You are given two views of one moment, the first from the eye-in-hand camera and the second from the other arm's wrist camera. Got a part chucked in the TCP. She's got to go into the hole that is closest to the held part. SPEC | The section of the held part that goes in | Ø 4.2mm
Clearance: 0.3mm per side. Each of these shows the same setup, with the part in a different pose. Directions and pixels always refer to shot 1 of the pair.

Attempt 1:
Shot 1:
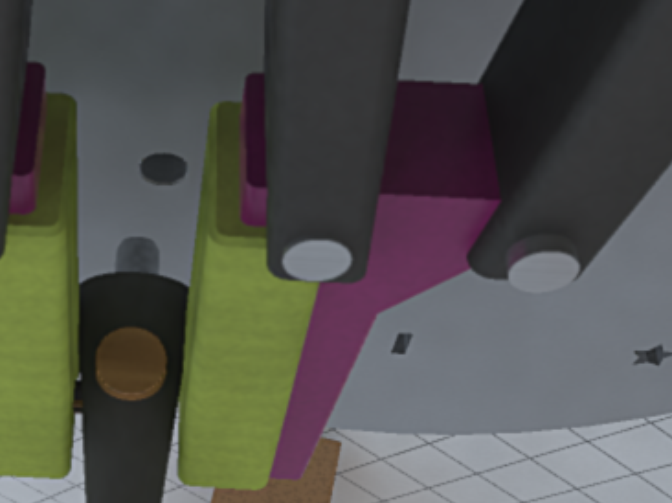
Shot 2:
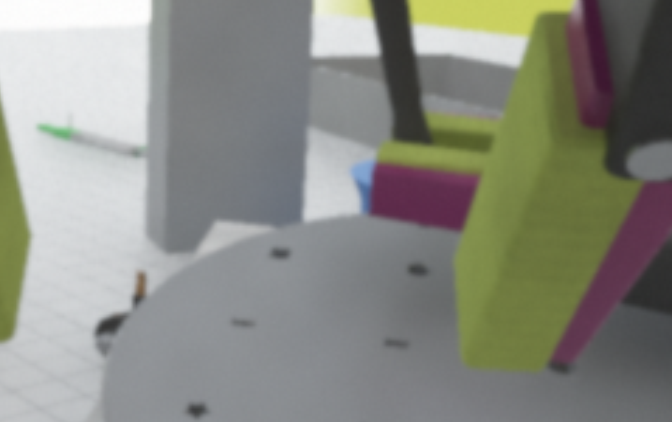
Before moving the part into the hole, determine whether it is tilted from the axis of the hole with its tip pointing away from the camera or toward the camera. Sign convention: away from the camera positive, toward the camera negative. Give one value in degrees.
-11

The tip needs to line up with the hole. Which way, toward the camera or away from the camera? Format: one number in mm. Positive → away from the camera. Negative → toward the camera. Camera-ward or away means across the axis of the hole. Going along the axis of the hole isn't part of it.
+1
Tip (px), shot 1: [138, 243]
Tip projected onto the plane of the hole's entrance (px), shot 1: [142, 163]
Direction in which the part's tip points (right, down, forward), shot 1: [0.06, -0.93, 0.36]

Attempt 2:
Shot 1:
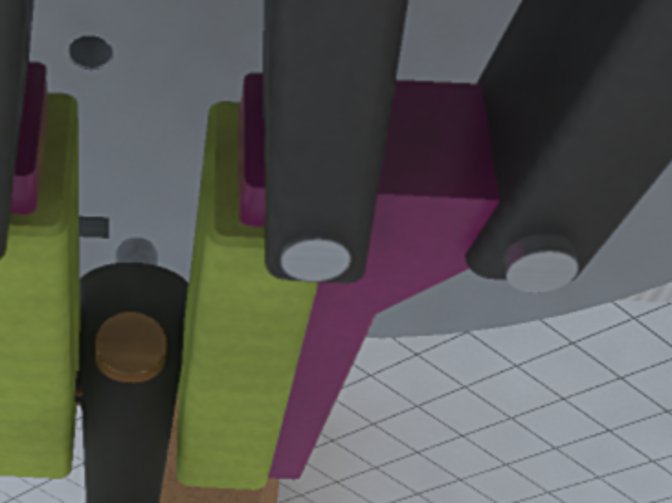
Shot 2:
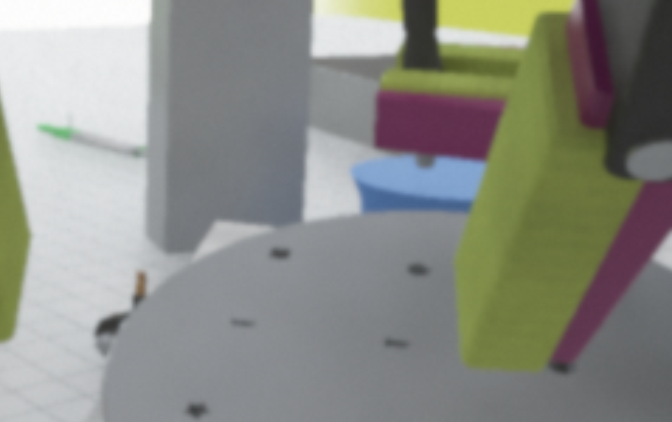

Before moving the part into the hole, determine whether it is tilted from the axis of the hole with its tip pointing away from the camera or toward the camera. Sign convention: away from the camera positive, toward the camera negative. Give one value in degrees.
-5

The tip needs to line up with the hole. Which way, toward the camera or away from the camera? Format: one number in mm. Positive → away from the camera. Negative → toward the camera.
+1
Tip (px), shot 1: [137, 246]
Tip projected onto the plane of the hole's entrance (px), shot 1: [147, 48]
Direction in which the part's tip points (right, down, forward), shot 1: [0.06, -0.87, 0.49]
